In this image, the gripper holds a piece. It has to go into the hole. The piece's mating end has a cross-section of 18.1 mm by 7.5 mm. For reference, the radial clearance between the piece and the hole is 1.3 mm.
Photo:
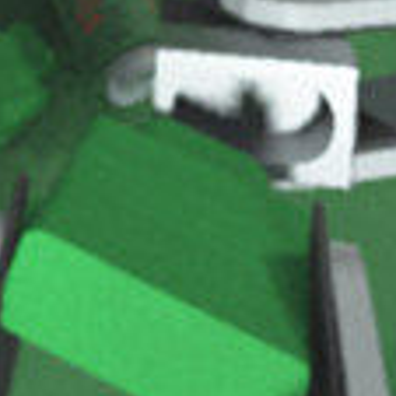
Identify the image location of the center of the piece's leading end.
(199, 165)
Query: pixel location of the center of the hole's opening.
(252, 118)
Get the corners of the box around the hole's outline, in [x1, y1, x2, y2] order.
[170, 72, 335, 165]
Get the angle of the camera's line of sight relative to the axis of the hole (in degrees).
22°
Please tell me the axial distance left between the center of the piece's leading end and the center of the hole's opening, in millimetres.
1.9 mm
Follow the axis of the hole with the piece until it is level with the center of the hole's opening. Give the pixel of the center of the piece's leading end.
(199, 158)
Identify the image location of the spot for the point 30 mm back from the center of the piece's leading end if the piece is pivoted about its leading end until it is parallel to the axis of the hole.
(195, 315)
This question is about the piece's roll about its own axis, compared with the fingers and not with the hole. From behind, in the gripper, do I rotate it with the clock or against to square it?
against
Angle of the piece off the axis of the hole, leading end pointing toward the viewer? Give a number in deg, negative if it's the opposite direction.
0
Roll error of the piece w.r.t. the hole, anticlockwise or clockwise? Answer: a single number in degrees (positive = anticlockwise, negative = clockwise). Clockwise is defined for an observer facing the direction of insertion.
-16
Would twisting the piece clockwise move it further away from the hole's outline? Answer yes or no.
Yes
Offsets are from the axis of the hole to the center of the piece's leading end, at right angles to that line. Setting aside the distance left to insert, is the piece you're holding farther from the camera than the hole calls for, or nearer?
Farther
